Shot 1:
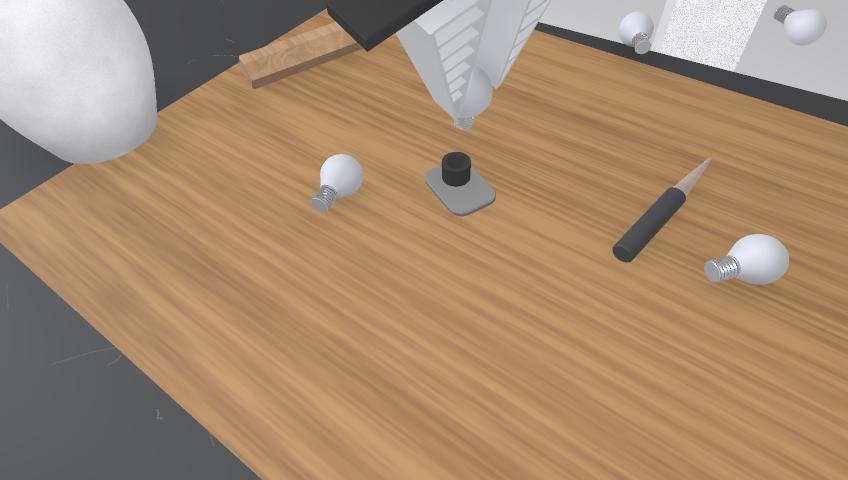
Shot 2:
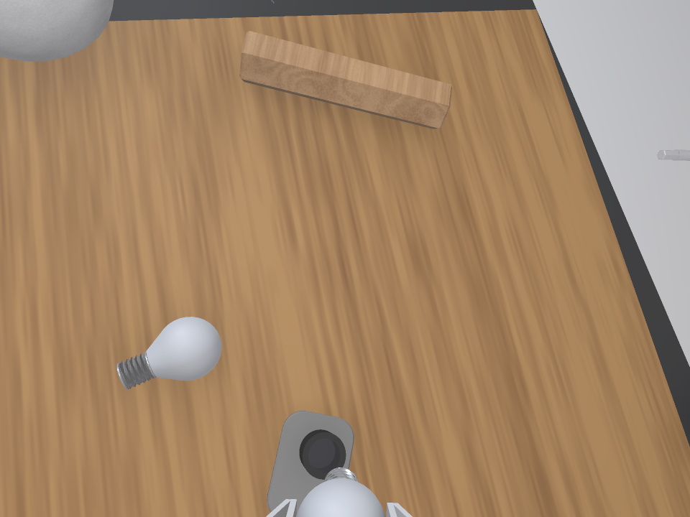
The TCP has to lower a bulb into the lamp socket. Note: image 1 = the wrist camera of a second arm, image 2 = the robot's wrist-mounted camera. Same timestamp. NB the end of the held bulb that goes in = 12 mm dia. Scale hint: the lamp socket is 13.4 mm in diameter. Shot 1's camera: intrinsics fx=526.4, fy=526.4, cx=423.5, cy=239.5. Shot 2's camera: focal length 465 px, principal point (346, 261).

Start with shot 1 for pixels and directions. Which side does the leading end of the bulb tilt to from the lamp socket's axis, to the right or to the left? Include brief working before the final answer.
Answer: Leading end at (463, 121)
20 mm back along its center line: (465, 100)
If it were straight, that would be at (464, 91)
The difference has a component of 1.9 px to the right
At about 1.87 px/mm, that's 1.9 / 1.87 = 1.0 mm
Its tail end leans asin(1.0 / 20) = 3° that way, so its leading end points to the left
So: Left
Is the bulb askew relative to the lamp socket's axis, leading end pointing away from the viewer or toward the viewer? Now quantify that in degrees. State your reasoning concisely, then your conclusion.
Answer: Leading end at (463, 121)
20 mm back along its center line: (465, 100)
If it were straight, that would be at (464, 91)
The difference has a component of 6.9 px toward the viewer
At about 1.12 px/mm, that's 6.9 / 1.12 = 6.2 mm
Its tail end leans asin(6.2 / 20) = 18° that way, so its leading end points away from the viewer
So: 18 degrees away
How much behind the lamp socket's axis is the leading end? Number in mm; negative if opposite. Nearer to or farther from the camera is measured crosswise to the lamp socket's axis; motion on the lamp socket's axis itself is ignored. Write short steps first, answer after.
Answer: Leading end at (463, 121), lamp socket at (456, 161)
Gap along the axis ≈ 32.7 mm
Pushed straight in, it lands at (462, 164)
Its miss has a component of 3.1 px toward the viewer
Scale that way ≈ 1.1 px/mm
Offset = 3.1 / 1.1 = 2.8 mm
So: -2.8
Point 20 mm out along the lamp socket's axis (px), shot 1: (456, 136)
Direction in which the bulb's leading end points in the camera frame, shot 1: [0.00, 0.36, 0.93]
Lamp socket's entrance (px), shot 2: (324, 455)
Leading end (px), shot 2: (340, 483)
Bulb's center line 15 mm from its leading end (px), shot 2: (340, 506)
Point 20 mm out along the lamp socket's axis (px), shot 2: (332, 463)
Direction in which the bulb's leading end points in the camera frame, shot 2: [-0.01, 0.00, 1.00]
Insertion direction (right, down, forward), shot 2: [-0.20, 0.25, 0.95]
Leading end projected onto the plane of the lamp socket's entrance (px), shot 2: (326, 467)
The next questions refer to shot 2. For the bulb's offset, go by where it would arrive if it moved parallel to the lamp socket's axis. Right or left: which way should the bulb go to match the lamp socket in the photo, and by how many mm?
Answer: Left, 0.8 mm
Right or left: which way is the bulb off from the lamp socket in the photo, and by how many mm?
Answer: Right, 0.8 mm
